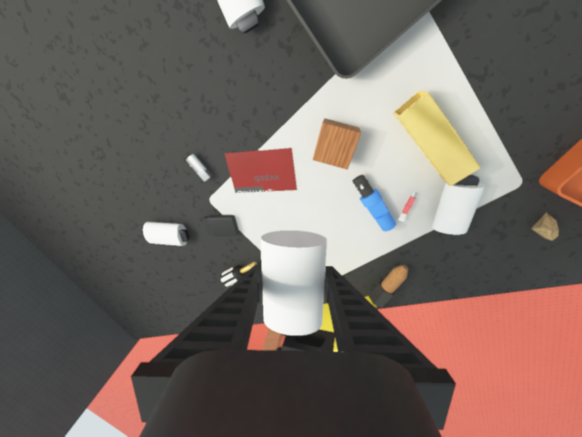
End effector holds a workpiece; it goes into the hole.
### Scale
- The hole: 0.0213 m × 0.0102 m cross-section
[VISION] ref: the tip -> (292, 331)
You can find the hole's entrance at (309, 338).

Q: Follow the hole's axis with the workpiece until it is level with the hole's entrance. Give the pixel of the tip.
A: (292, 334)
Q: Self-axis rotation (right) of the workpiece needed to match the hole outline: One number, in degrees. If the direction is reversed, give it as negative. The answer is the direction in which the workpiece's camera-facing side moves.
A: -7.4
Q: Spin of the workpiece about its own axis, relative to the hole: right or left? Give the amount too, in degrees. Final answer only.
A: Right, 7.4 degrees
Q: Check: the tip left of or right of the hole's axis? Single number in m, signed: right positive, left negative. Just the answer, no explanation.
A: -0.0107
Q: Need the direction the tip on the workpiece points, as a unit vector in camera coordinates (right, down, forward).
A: [0.00, 0.94, 0.33]
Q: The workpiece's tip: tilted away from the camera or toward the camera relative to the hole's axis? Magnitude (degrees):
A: 0.0 degrees
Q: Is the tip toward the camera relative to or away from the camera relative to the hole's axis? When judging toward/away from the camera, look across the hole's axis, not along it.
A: Away
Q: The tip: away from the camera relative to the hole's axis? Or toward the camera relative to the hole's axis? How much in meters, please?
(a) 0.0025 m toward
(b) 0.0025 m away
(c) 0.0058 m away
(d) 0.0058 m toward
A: b
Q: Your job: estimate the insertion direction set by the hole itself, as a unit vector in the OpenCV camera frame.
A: [0.00, 0.94, 0.33]
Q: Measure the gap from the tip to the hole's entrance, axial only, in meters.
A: 0.0027 m
